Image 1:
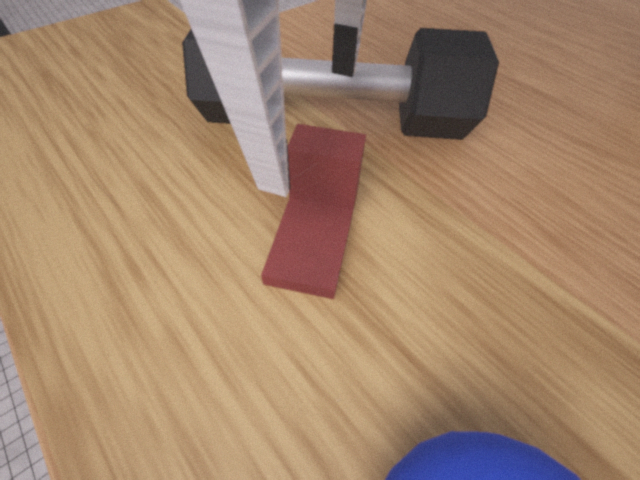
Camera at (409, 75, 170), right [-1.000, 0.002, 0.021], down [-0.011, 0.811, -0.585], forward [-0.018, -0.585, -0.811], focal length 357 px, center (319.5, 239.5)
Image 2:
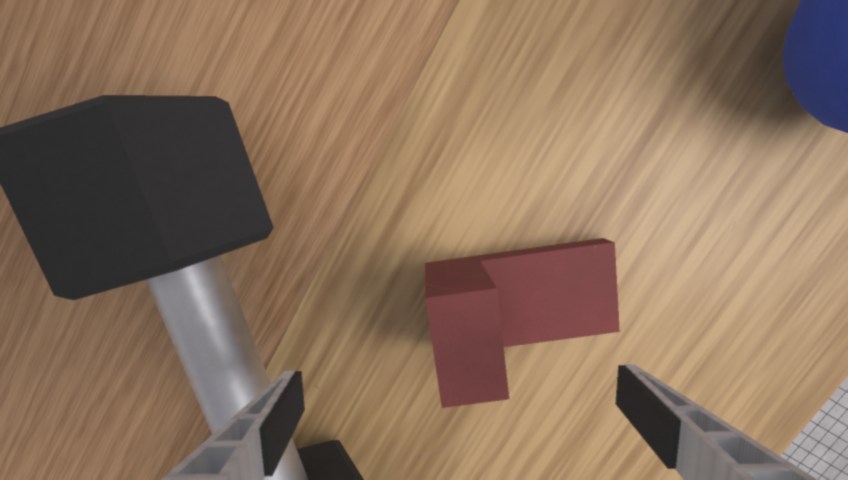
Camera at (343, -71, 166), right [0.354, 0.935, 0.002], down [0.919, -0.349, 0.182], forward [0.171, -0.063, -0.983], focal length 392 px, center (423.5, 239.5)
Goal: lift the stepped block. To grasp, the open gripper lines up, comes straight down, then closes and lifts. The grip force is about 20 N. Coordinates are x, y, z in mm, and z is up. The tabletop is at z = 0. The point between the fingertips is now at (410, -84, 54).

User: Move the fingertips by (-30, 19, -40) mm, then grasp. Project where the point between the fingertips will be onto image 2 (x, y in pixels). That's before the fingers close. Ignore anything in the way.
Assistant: (468, 250)

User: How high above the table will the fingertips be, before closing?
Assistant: 14 mm

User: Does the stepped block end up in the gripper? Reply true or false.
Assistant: false
